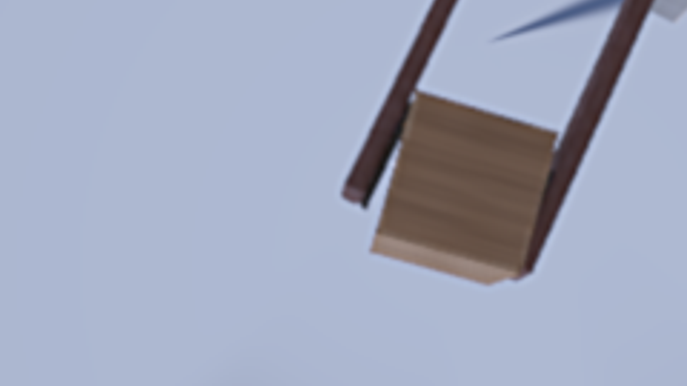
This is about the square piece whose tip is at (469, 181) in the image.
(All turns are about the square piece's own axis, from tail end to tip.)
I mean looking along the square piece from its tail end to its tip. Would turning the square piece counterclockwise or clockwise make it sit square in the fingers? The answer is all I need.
counterclockwise

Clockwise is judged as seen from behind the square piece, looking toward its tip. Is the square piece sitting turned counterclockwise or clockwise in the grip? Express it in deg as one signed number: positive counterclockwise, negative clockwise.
-10
